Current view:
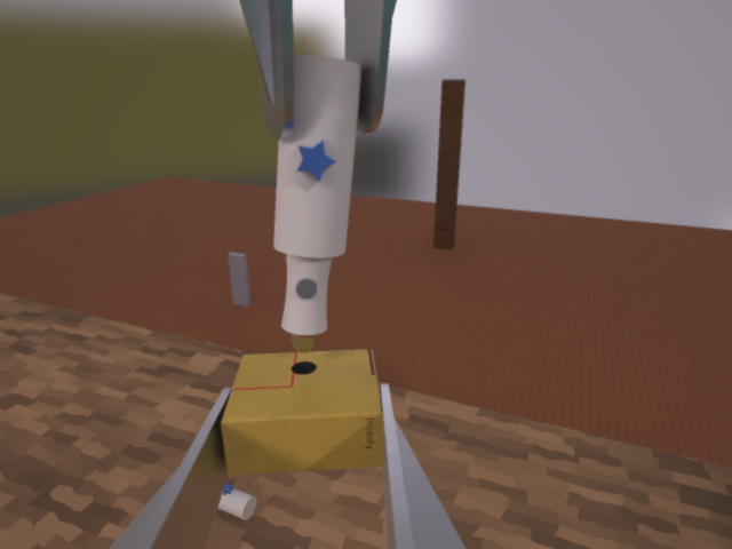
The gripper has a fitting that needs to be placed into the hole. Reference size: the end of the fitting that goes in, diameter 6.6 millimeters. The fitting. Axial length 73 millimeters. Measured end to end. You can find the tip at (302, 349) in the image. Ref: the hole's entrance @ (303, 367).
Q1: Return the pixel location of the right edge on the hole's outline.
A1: (316, 366)
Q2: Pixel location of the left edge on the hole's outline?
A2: (291, 369)
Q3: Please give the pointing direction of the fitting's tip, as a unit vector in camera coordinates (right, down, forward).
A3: [-0.10, 0.95, 0.28]
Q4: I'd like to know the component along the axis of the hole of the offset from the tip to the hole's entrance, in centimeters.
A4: 0.6
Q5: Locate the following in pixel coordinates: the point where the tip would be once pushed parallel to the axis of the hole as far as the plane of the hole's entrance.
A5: (303, 367)
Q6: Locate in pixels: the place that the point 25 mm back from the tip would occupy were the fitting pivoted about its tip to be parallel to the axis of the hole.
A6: (297, 262)
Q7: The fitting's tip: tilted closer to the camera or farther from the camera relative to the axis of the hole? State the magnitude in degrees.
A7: 3° closer
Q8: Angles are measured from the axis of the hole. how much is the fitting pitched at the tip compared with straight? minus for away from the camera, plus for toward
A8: +3°
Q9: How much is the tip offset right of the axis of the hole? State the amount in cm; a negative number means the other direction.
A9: 0.0
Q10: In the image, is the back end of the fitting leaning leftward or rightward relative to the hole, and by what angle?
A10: Rightward, 7°
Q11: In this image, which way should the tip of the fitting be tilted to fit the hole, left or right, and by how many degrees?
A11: Right, 7 degrees
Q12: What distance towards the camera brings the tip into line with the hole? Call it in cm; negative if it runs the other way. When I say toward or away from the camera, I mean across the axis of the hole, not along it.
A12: 0.0
